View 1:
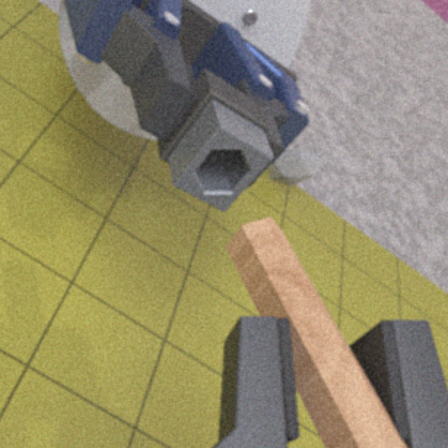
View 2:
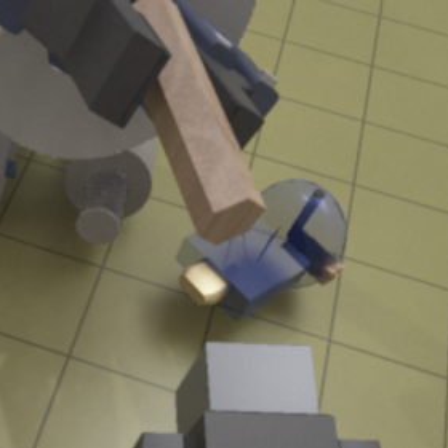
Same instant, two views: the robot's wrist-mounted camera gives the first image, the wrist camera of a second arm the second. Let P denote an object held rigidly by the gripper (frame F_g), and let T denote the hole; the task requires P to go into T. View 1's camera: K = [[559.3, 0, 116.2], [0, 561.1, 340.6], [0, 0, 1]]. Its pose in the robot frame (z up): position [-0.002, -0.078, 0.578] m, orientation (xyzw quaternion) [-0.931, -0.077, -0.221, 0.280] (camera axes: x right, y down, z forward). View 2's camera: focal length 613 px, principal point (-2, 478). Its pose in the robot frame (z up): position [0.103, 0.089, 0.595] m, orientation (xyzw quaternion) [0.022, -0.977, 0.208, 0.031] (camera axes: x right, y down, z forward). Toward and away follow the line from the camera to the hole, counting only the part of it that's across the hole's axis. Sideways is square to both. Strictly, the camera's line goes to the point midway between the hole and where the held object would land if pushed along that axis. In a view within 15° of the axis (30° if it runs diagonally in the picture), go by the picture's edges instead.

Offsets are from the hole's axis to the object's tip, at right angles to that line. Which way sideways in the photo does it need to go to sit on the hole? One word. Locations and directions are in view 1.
left

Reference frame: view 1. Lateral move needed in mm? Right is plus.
-2.5 mm

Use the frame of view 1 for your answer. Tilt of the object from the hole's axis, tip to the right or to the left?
left

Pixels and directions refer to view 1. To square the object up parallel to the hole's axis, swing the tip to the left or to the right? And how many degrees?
right, 10°

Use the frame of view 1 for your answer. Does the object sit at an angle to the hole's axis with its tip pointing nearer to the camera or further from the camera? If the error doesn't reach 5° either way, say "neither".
nearer

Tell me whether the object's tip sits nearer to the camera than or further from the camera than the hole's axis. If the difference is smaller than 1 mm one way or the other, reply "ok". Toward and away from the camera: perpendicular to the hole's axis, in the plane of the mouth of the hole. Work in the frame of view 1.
nearer

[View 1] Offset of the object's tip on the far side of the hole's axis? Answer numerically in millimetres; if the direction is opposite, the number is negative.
-2.0

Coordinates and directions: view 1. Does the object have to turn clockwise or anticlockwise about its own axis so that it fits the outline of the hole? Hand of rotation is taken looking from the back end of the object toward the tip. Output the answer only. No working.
clockwise

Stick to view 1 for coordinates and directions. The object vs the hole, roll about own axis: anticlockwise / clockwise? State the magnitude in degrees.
anticlockwise, 9°
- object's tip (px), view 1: (253, 238)
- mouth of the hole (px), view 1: (222, 172)
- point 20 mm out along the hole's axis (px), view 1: (237, 226)
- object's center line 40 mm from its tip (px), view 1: (347, 414)
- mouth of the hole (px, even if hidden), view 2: (236, 368)
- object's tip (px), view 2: (232, 223)
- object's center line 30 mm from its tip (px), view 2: (178, 96)
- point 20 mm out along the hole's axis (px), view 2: (228, 268)
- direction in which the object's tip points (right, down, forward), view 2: [0.23, 0.93, -0.29]
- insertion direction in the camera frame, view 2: [-0.04, 0.95, -0.29]
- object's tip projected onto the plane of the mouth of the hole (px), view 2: (244, 360)
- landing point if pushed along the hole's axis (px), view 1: (230, 162)

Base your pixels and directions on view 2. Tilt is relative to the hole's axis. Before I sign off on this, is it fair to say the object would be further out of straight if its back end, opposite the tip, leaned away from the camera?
No

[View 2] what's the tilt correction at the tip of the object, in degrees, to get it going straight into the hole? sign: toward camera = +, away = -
+6°

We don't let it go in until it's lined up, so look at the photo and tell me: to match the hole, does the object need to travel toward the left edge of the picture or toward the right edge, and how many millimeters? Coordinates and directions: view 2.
Toward the left edge, 1.3 mm

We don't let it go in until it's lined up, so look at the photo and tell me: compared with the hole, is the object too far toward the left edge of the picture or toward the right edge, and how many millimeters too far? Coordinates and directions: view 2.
Toward the right edge, 1.3 mm
